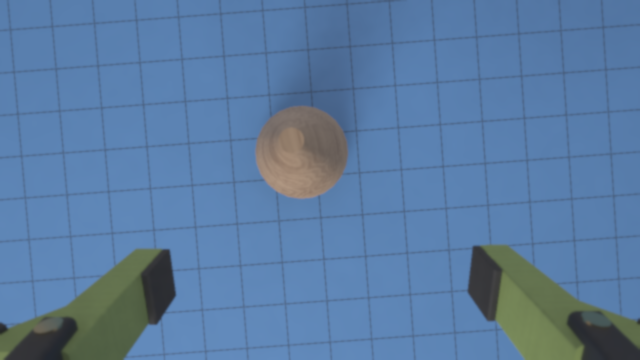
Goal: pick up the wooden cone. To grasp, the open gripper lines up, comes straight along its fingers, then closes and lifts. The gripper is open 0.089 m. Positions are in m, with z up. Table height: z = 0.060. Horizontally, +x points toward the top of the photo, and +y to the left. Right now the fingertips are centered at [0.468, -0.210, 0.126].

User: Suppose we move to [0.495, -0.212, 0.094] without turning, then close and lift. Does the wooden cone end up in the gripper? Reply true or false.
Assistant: false

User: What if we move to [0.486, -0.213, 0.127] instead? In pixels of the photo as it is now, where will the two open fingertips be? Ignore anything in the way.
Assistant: [184, 213] and [482, 209]

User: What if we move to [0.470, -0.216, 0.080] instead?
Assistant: [232, 237] and [438, 234]

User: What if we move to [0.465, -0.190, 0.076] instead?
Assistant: [177, 248] and [377, 246]

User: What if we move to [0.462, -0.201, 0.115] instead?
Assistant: [161, 282] and [429, 279]

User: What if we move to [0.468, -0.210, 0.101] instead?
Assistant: [201, 254] and [441, 251]

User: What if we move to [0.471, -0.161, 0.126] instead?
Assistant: [14, 262] and [309, 259]

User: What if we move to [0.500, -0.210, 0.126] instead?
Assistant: [173, 168] and [470, 164]
